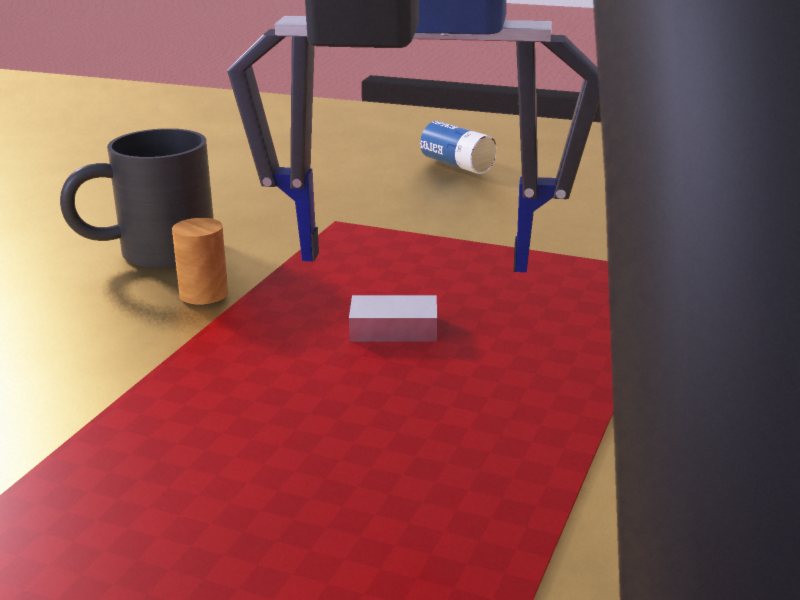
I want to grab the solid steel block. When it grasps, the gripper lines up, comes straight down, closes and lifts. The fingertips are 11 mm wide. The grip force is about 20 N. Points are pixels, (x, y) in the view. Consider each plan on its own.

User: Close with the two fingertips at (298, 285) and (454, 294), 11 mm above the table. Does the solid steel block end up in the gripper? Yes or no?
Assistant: No

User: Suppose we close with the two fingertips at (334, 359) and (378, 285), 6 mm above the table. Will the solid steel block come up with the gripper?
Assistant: Yes.

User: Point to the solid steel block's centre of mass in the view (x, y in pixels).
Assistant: (393, 318)

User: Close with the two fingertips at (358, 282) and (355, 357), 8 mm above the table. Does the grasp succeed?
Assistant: Yes

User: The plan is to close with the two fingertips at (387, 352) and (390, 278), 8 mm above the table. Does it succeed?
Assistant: Yes.

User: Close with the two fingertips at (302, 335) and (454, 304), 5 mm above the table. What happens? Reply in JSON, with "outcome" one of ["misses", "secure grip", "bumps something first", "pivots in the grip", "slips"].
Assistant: {"outcome": "secure grip"}

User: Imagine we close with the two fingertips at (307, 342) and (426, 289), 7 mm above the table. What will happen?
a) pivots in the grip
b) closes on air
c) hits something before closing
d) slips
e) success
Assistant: d

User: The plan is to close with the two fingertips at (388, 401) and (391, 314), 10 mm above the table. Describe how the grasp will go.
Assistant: A finger hits the solid steel block on the way in.

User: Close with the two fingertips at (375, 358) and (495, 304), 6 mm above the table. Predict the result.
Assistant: It slips out as the fingers close.

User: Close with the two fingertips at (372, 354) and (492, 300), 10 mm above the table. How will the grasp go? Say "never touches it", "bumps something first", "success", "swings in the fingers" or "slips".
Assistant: slips
